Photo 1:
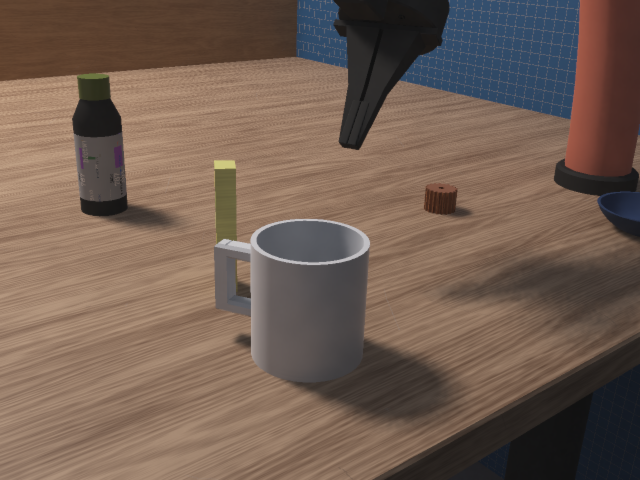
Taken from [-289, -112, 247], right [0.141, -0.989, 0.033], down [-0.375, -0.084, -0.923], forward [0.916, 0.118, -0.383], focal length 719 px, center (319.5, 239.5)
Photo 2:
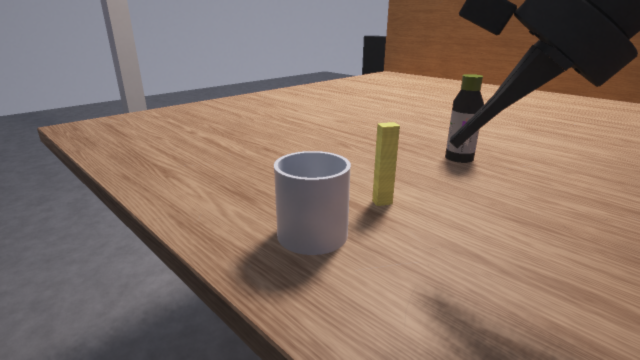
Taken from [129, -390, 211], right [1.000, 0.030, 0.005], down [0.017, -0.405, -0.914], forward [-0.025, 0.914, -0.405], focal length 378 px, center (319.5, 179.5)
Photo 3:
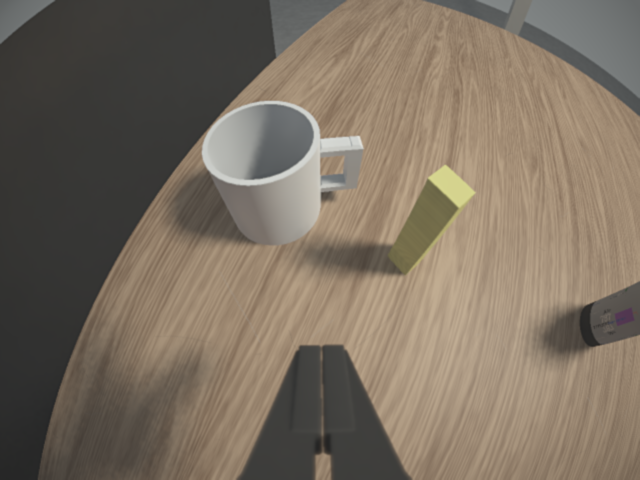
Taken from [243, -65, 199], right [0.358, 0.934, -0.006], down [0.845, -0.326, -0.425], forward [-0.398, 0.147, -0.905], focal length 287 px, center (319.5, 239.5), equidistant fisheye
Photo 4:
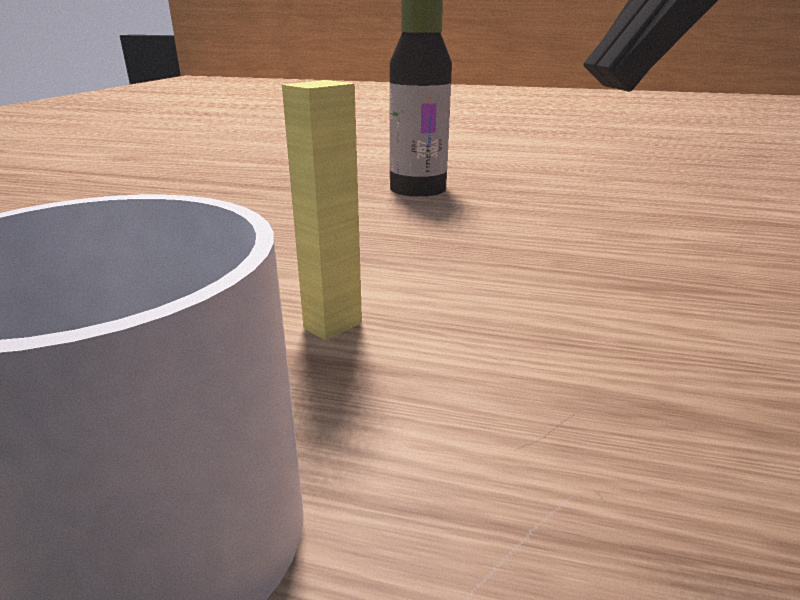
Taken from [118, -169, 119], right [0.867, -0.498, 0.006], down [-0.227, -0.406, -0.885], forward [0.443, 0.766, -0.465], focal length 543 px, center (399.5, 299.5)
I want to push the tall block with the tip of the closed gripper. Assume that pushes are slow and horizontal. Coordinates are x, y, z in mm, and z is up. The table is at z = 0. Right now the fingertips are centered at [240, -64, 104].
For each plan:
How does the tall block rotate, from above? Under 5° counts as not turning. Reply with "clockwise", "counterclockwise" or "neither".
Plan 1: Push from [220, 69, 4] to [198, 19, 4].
clockwise
